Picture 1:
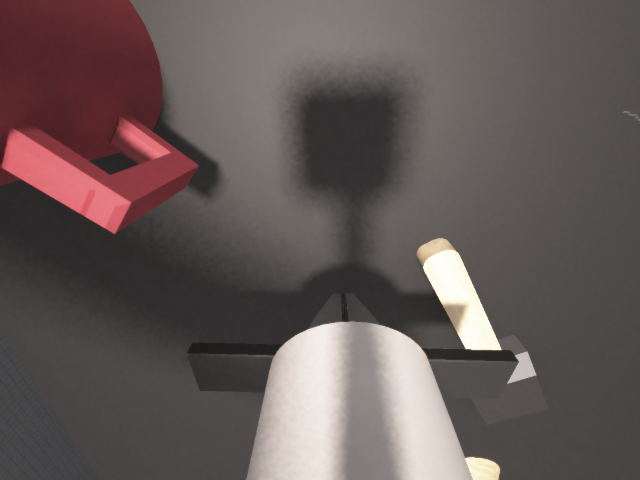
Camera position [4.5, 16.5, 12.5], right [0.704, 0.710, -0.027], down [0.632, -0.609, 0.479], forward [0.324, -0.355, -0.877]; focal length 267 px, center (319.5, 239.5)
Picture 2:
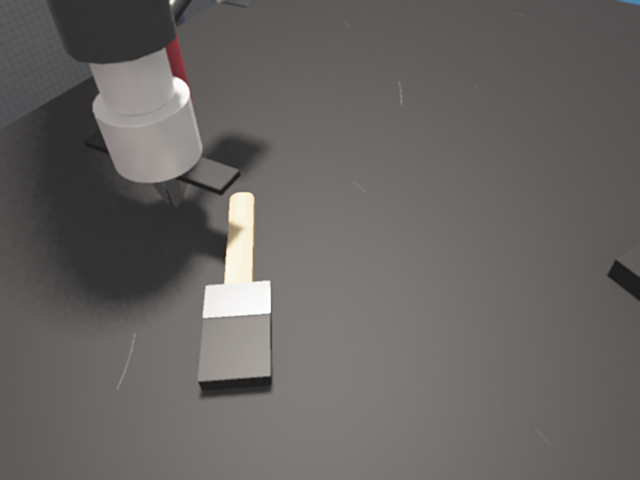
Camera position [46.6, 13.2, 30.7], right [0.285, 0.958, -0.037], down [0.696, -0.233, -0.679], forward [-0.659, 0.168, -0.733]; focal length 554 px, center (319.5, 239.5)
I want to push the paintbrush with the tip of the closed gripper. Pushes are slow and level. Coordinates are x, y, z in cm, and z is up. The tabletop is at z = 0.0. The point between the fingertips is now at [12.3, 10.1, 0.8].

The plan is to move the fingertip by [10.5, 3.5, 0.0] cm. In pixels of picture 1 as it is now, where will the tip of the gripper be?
[493, 359]

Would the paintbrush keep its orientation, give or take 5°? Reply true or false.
false
